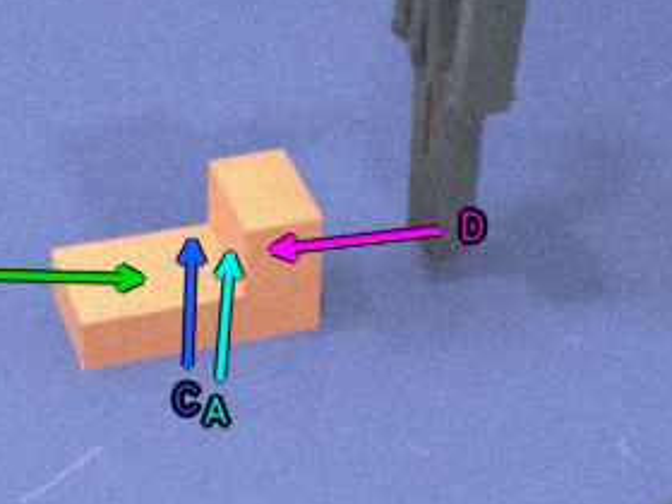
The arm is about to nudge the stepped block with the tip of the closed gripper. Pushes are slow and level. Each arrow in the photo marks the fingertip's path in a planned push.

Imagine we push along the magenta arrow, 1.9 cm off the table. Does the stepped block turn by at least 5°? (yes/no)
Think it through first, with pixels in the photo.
The push goes from (438, 230) to (274, 249).
In the photo, it goes mostly left.
The center of mass is at (208, 268). Projected to the push's height, it's at (208, 257).
The push's line passes through the center of mass.
Pushing left, through the center of mass, slides it with almost no turn.
Answer: no
